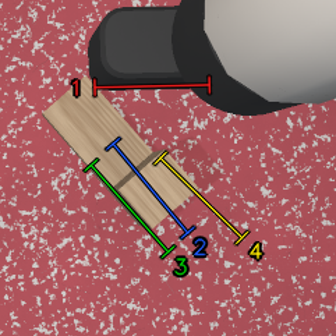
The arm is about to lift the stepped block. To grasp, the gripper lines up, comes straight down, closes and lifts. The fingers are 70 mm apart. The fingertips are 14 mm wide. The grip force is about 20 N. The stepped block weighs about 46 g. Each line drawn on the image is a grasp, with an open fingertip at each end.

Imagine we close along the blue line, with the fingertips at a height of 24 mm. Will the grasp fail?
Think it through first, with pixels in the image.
Open fingertips: (113, 143) and (187, 232)
Way in: clear.
The fingers overlap it by 28 mm from their tips.
Width at the pads: 29 mm
Once gripped, the pads press on it head-on.
Weight: about 46 g
Center of mass: (134, 172), 14 mm horizontally from the middle of where it's gripped
The pads can hold that.
Answer: No.
